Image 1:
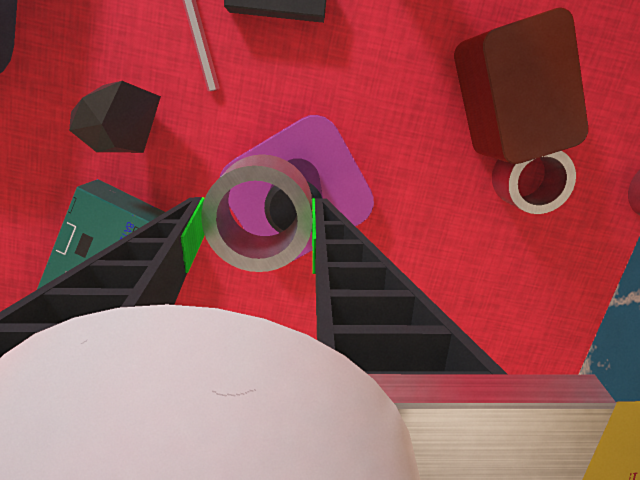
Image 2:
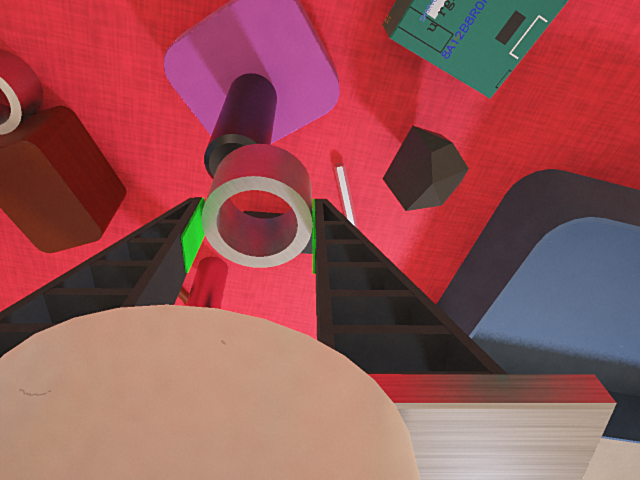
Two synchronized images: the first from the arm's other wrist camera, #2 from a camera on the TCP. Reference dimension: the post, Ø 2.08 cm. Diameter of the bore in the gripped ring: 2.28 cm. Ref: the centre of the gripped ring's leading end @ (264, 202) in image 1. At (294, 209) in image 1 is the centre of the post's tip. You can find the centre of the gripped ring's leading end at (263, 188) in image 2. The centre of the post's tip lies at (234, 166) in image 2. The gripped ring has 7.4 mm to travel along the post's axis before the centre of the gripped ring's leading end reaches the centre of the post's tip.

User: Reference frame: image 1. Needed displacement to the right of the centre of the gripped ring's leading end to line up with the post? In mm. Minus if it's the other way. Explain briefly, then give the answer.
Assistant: Leading end at (264, 202), post at (294, 209)
Gap along the axis ≈ 7.4 mm
Pushed straight on, it lands at (266, 198)
Its miss has a component of 27.8 px to the left
Scale that way ≈ 2.94 px/mm
Offset = 27.8 / 2.94 = 9.5 mm
Final answer: 9.5
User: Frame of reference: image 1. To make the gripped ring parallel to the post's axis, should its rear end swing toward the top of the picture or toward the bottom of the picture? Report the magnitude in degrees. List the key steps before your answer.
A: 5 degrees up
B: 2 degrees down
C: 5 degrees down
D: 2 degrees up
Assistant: Leading end at (264, 202)
20 mm back along its center line: (257, 220)
If it were straight, that would be at (257, 217)
The difference has a component of 2.6 px toward the bottom of the picture
At about 3.45 px/mm, that's 2.6 / 3.45 = 0.8 mm
Its rear end leans asin(0.8 / 20) = 2° that way, so its leading end points toward the top of the picture
Final answer: D
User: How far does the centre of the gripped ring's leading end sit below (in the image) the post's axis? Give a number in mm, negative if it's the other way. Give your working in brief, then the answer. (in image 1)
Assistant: Leading end at (264, 202), post at (294, 209)
Gap along the axis ≈ 7.4 mm
Pushed straight on, it lands at (266, 198)
Its miss has a component of 11.5 px toward the top of the picture
Scale that way ≈ 2.88 px/mm
Offset = 11.5 / 2.88 = 4.0 mm
Final answer: -4.0
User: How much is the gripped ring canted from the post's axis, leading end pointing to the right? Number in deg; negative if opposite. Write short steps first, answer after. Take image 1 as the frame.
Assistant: Leading end at (264, 202)
20 mm back along its center line: (257, 220)
If it were straight, that would be at (257, 217)
The difference has a component of 0.3 px to the left
At about 3.56 px/mm, that's 0.3 / 3.56 = 0.1 mm
Its rear end leans asin(0.1 / 20) = 0° that way
Final answer: 0
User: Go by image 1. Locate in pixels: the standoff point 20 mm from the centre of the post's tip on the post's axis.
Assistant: (292, 224)
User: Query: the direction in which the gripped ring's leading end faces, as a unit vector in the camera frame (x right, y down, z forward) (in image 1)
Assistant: [-0.01, -0.32, 0.95]
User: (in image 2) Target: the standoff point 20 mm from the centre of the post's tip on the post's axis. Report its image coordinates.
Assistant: (226, 200)
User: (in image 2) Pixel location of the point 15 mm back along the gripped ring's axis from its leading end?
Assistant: (259, 214)
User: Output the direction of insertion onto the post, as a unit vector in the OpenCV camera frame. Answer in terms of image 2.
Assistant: [-0.01, -0.62, 0.79]
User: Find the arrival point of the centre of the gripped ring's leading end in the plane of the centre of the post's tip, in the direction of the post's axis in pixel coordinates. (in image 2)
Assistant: (264, 176)
